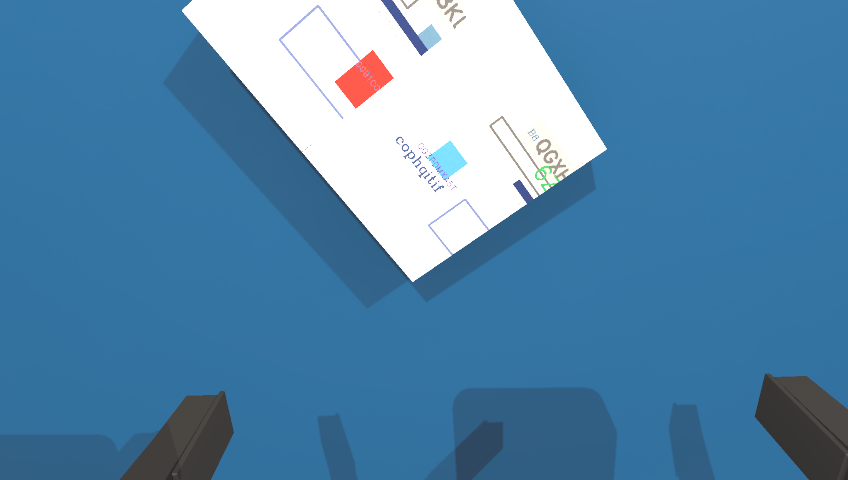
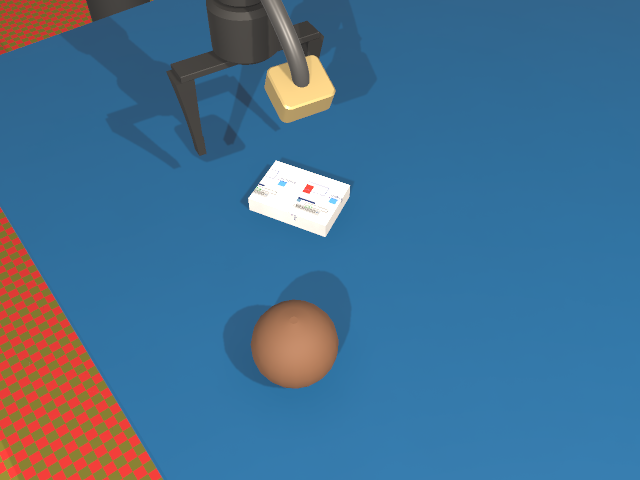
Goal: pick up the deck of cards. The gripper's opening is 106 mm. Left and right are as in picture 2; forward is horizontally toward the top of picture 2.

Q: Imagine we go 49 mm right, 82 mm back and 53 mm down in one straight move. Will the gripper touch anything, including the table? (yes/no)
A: yes
